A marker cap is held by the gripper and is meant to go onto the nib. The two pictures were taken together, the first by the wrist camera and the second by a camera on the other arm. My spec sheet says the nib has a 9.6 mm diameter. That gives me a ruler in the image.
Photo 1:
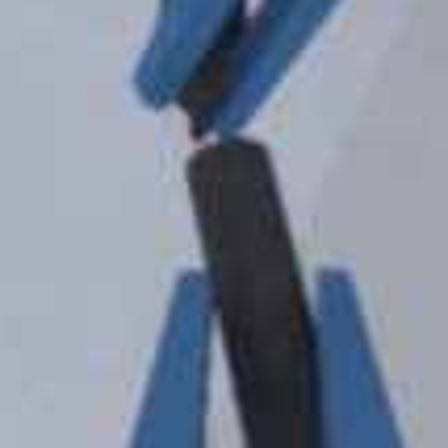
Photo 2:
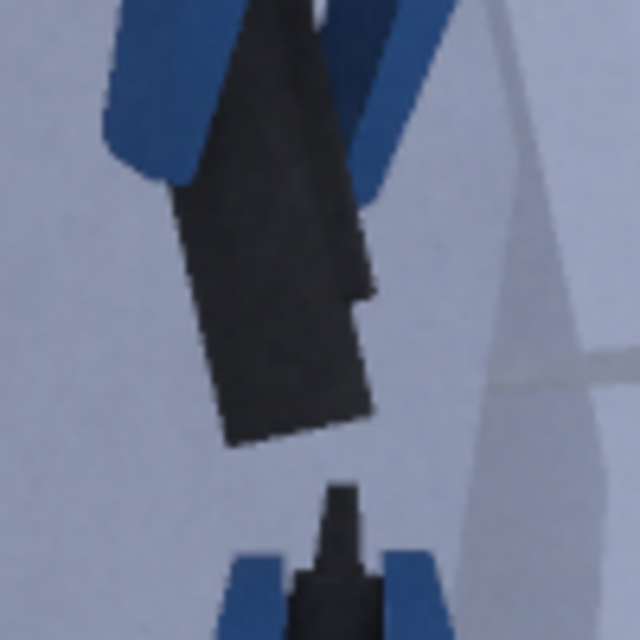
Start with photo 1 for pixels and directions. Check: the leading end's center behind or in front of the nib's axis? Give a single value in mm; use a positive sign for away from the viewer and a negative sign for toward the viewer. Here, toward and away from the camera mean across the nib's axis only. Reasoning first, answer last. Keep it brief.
Photo 1: leading end at (227, 160), nib at (198, 137)
Photo 2: leading end at (301, 432), nib at (342, 483)
Let g be the gap along the axis, d the offset away from photo 1's camera, and s the offset to the right in photo 1
s ≈ 4.6 mm
In photo 1 it looks 3.5 mm out along the axis: 0.74 g + 0.67 d - 0.01 s = 3.5
In photo 2 it looks 4.4 mm out along the axis: 1.0 g + 0.04 d - 0.02 s = 4.4
Solving: g = 4.5 mm, d = 0.3 mm
Answer: 0.3
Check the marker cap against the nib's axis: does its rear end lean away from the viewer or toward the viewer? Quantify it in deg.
9° away
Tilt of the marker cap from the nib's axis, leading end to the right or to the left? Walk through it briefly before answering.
Leading end at (227, 160)
30 mm back along its center line: (268, 332)
If it were straight, that would be at (224, 320)
The difference has a component of 45.3 px to the right
At about 7.04 px/mm, that's 45.3 / 7.04 = 6.4 mm
Its rear end leans asin(6.4 / 30) = 12° that way, so its leading end points to the left
Answer: Left
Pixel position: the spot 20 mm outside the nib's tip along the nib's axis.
(194, 236)
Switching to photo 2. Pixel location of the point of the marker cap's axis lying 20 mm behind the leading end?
(253, 217)
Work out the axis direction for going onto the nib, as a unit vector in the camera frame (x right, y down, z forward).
[-0.05, 1.00, 0.02]
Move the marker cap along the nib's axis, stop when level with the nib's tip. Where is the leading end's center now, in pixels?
(298, 482)
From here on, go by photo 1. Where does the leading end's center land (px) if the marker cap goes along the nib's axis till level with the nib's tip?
(227, 139)
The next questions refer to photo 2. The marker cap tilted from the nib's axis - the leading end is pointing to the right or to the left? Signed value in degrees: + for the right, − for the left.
15
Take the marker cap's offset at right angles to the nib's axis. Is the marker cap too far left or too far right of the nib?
left
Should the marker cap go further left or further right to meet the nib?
right
